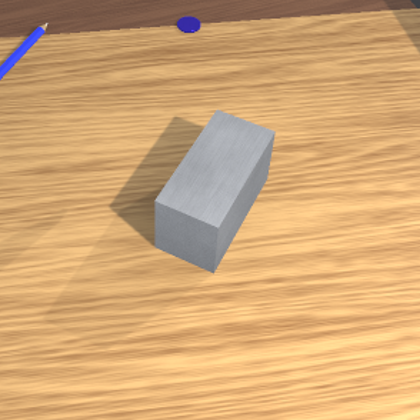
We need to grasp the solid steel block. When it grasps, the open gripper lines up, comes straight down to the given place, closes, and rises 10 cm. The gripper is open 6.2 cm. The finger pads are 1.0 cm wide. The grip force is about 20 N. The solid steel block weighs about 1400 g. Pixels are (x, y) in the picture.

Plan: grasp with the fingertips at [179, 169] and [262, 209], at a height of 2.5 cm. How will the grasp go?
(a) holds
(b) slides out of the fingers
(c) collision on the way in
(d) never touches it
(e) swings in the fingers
a
